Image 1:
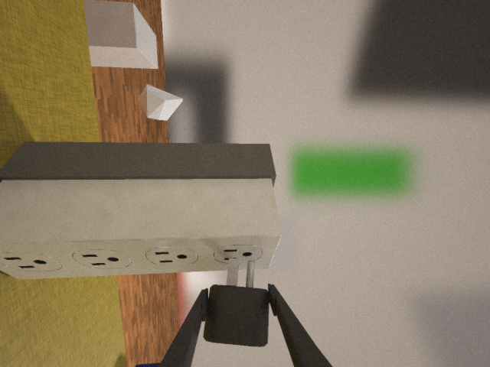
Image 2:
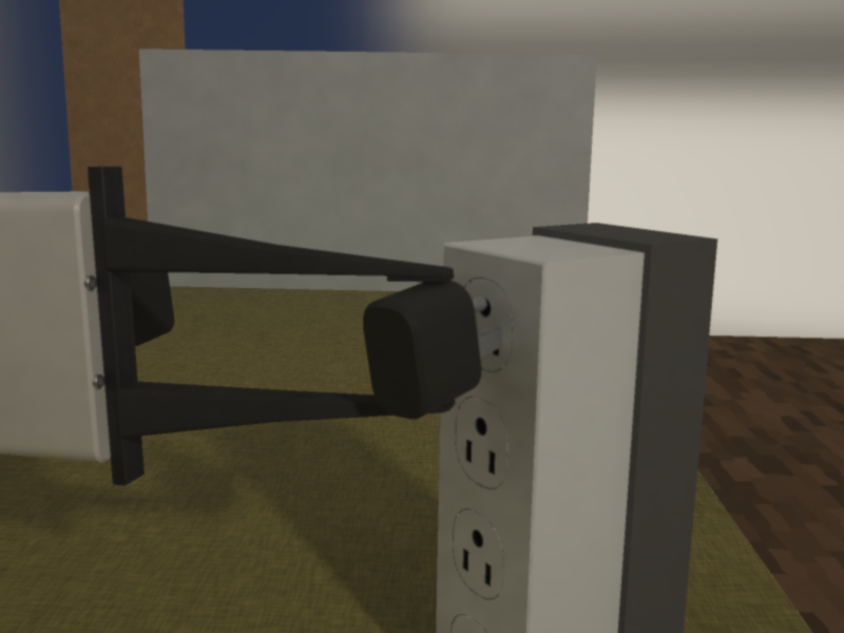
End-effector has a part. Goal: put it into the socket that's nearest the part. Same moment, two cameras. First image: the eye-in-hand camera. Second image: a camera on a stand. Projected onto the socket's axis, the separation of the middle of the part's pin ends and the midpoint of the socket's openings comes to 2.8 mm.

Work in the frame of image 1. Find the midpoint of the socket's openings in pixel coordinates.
(238,254)
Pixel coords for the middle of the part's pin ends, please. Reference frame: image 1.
(242,260)
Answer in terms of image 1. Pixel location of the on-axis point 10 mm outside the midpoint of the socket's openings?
(238,270)
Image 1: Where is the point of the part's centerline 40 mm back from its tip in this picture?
(236,332)
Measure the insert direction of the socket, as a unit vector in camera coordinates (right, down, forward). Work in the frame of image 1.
[-0.07, -0.76, 0.65]
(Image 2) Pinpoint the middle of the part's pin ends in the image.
(483,319)
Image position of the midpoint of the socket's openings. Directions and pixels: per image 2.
(484,324)
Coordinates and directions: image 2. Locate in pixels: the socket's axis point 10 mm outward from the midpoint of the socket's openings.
(460,328)
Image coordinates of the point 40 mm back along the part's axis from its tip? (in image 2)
(401,357)
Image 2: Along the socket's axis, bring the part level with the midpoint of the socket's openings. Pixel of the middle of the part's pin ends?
(490,318)
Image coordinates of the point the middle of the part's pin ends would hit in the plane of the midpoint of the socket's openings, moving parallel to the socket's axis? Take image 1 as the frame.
(242,256)
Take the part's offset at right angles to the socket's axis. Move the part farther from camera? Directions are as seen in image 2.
Yes
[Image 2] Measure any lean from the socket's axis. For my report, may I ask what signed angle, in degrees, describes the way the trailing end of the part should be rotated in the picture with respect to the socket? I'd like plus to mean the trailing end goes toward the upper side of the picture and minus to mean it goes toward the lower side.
+11°
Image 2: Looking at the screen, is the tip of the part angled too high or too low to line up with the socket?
Too high
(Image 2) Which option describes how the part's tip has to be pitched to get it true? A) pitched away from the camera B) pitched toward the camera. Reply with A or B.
B
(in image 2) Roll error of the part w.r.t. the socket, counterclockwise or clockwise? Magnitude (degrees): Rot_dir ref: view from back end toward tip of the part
Counterclockwise, 3°
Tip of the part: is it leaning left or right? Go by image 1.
Right.
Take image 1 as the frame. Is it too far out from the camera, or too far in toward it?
Too far out from the camera, 3.3 mm.
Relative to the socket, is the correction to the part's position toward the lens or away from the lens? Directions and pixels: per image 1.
Toward the lens
